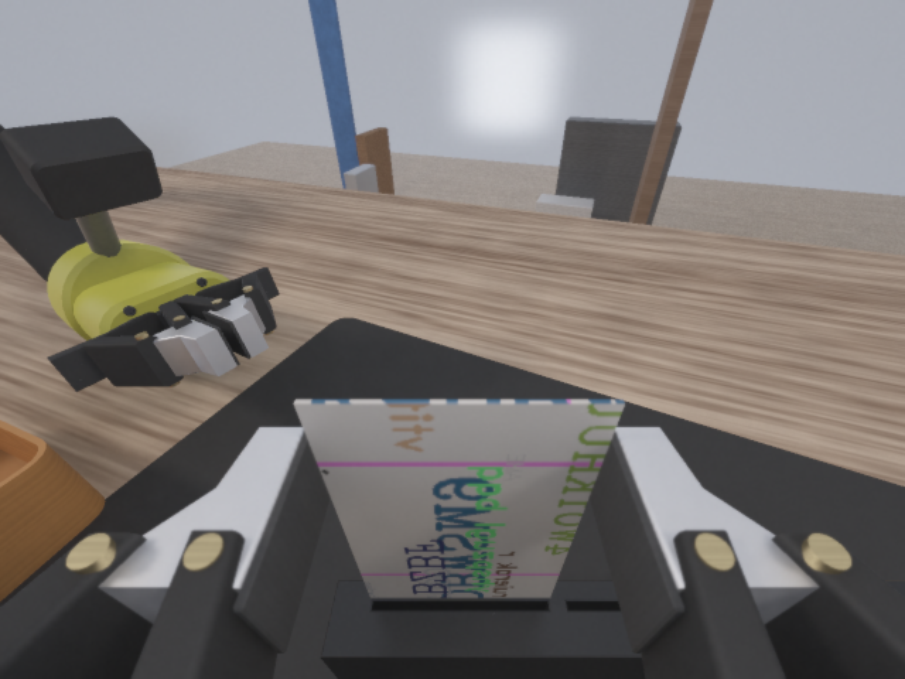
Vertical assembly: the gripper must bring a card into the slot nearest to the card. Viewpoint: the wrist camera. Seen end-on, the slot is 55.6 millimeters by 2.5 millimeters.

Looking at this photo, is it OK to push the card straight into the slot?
Yes. It's lined up and straight, so slide it straight in.

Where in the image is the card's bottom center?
[460, 596]

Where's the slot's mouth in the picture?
[460, 605]

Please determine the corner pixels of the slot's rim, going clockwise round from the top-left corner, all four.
[372, 600], [548, 600], [549, 609], [371, 610]

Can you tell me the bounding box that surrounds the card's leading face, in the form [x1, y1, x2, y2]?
[375, 594, 545, 598]

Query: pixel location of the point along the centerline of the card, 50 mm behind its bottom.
[459, 512]

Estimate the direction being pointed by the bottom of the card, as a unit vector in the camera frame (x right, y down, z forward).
[0.00, 0.79, 0.61]

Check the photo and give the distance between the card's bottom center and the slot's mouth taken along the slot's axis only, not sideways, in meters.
0.0076 m

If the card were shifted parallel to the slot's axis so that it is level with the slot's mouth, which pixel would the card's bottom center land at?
[460, 605]

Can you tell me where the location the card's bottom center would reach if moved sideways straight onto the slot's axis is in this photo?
[460, 596]
